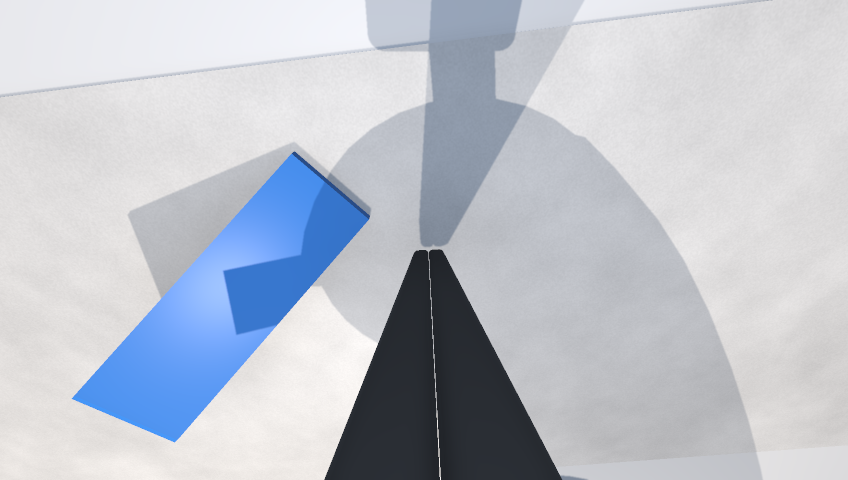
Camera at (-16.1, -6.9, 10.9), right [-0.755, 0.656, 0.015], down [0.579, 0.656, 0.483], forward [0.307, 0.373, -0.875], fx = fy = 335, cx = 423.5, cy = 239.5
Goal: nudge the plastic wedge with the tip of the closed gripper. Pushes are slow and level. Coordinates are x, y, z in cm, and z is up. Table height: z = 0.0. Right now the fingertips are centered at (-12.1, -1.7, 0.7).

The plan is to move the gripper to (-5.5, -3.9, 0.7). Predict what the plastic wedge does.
It slides along with almost no turn.

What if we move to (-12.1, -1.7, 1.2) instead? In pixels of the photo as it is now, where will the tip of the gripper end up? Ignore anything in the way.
(429, 269)
